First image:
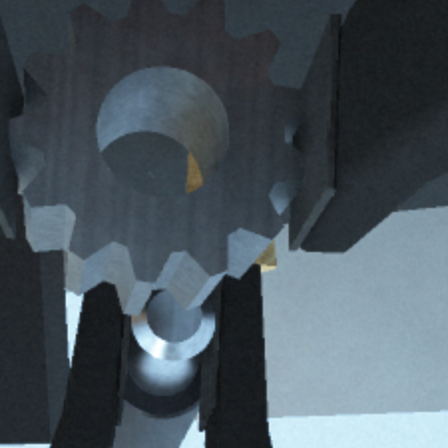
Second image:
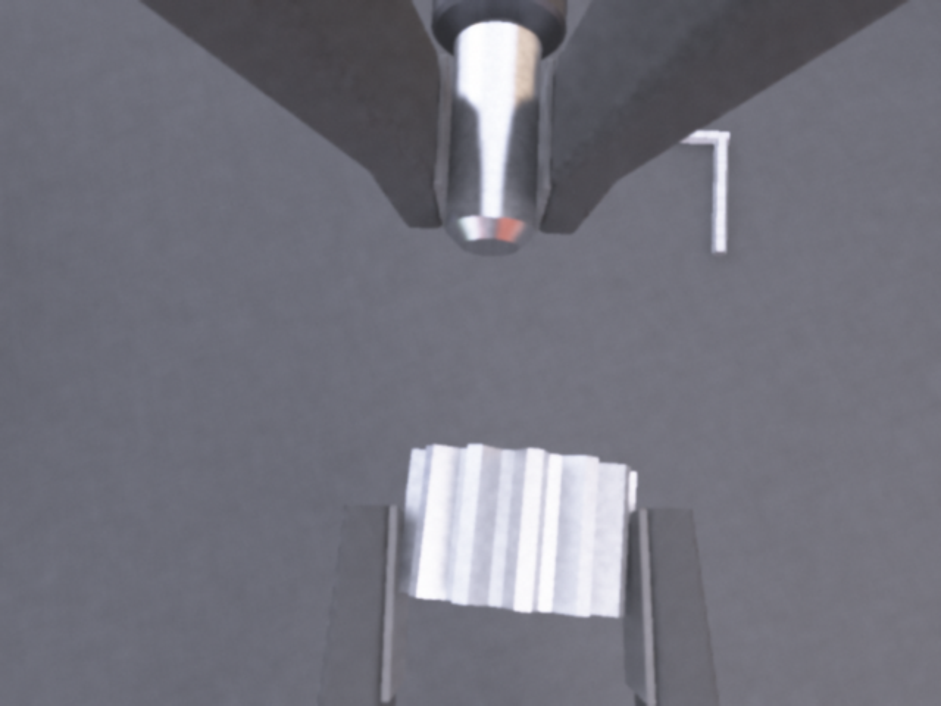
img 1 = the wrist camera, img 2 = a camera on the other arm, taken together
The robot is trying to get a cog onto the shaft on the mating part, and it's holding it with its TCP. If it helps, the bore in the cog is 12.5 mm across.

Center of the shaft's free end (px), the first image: (174, 315)
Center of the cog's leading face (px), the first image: (146, 186)
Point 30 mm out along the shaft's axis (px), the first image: (194, 239)
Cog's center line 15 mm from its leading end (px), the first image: (161, 138)
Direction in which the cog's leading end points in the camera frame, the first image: [-0.06, 0.09, 0.99]
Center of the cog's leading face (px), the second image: (522, 463)
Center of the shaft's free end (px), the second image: (489, 247)
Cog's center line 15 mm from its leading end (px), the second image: (512, 585)
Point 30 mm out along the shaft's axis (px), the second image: (479, 491)
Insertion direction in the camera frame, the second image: [0.04, -0.98, 0.17]
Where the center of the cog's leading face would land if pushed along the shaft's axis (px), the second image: (529, 265)
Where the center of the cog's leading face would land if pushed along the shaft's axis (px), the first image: (137, 262)
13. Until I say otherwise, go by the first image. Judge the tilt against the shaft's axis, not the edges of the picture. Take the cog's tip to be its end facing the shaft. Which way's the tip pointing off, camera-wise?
Away from the camera.
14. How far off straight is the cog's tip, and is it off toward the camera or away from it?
4.5°, away from the camera
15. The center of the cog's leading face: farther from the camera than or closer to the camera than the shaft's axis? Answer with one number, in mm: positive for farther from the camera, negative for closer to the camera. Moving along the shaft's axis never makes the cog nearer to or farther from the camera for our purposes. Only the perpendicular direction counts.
6.3
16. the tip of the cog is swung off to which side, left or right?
left
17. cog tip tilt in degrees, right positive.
-3.7
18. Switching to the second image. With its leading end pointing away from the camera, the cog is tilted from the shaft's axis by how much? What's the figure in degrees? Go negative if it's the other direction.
4.9
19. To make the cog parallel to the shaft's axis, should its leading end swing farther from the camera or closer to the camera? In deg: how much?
Closer, 4.9°
